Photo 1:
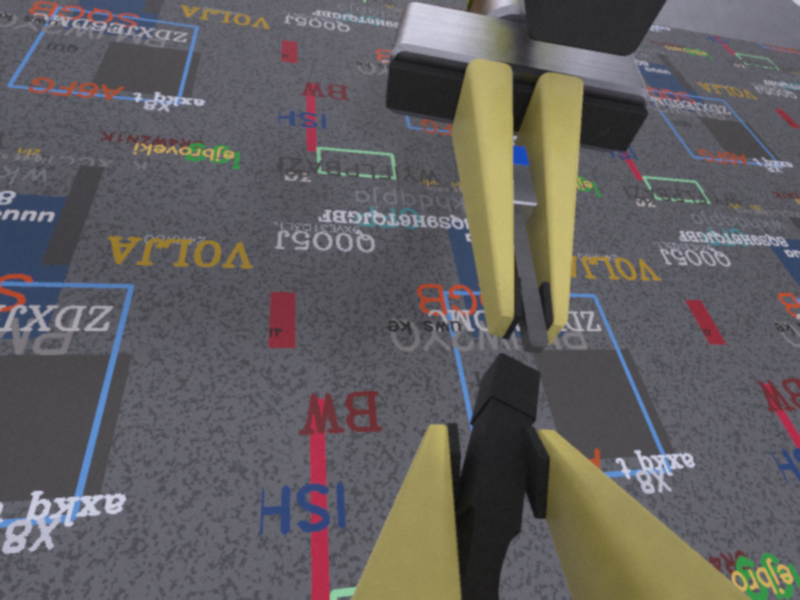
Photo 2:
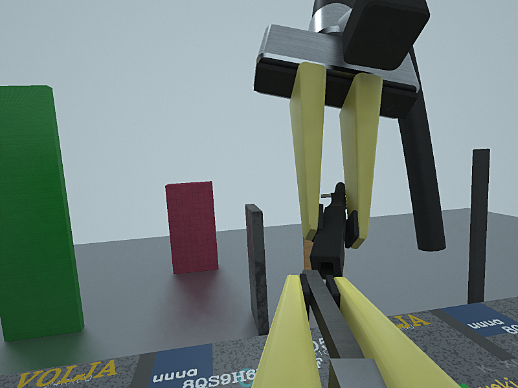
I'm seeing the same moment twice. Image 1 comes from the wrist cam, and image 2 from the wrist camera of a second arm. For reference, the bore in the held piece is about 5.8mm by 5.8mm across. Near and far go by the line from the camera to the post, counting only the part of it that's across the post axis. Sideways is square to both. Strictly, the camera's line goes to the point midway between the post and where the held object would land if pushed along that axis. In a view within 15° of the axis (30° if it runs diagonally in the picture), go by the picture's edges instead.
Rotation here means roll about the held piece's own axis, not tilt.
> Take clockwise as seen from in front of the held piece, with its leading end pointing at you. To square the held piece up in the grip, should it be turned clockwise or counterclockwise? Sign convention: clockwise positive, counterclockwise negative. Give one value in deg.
22

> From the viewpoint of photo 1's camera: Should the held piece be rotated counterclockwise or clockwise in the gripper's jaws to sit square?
Counterclockwise

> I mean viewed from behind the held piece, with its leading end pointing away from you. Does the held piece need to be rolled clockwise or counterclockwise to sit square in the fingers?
Counterclockwise

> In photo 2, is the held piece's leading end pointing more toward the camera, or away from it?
Toward

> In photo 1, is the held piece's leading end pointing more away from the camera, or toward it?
Away
